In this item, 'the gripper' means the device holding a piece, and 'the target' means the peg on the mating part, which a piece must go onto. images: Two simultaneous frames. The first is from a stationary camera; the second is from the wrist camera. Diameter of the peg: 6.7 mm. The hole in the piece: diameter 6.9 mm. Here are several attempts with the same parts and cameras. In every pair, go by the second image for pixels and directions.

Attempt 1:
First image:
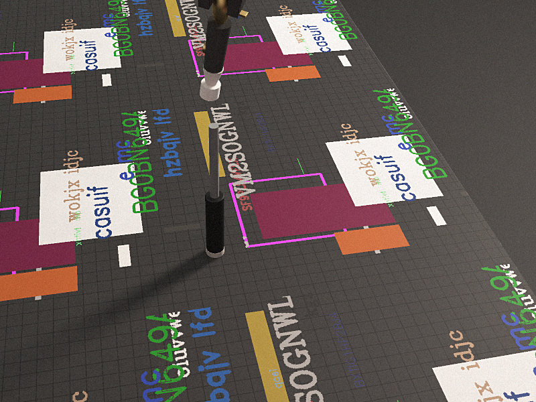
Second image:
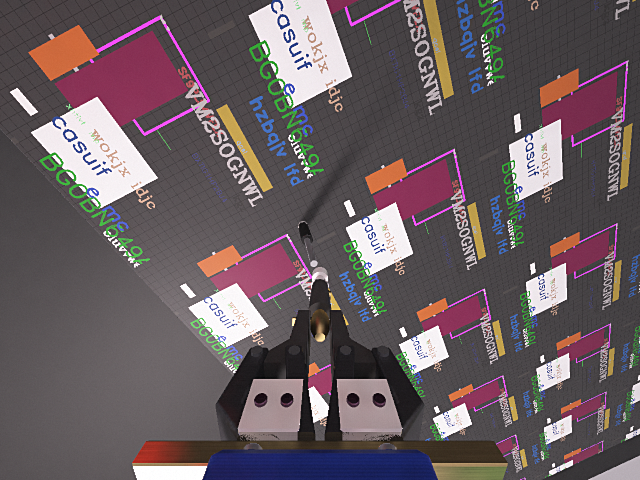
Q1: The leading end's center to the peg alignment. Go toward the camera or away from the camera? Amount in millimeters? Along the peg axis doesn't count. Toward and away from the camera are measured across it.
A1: Away, 3 mm
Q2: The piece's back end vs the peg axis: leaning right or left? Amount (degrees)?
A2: Left, 7 degrees
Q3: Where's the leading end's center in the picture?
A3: (319, 273)
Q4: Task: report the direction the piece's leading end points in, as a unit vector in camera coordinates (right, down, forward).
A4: [0.00, -0.28, 0.96]
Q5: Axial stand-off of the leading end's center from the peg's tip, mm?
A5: 26 mm

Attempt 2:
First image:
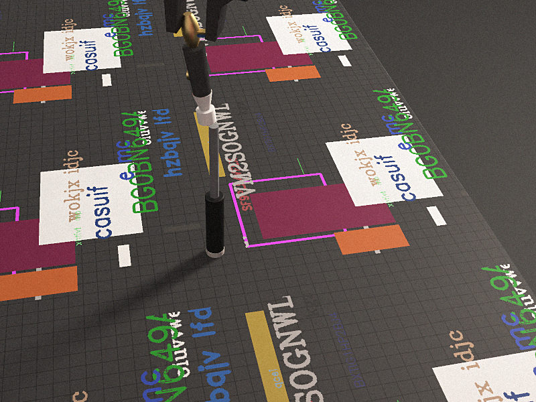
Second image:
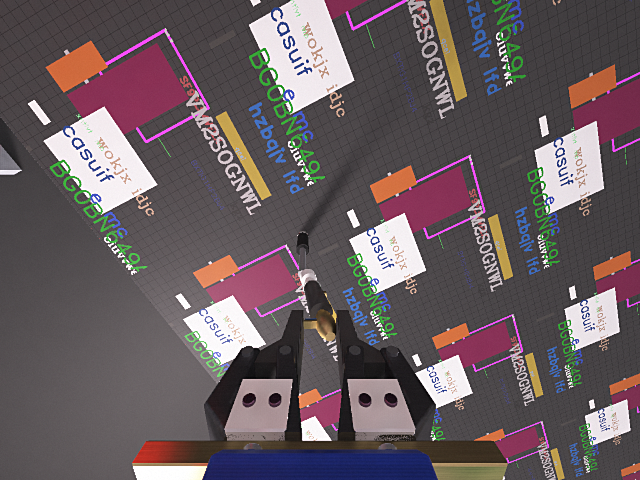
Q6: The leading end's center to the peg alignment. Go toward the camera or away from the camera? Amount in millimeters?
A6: 0 mm
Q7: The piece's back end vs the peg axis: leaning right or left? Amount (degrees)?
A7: Right, 8 degrees
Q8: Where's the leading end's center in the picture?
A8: (307, 275)
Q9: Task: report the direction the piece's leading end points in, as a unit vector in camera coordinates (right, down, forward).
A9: [-0.20, -0.26, 0.94]
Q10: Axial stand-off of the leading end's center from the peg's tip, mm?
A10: 3 mm
